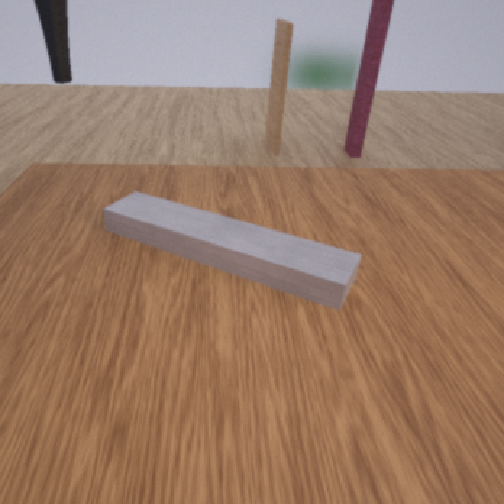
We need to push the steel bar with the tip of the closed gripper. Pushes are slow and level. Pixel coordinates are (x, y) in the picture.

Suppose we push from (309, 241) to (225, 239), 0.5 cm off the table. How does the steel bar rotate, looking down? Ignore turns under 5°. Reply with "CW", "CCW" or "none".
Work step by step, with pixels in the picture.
In the picture, it goes mostly left.
The center of mass is at (221, 241).
The push's line passes through the center of mass.
Pushing left, through the center of mass, slides it with almost no turn.
Answer: none
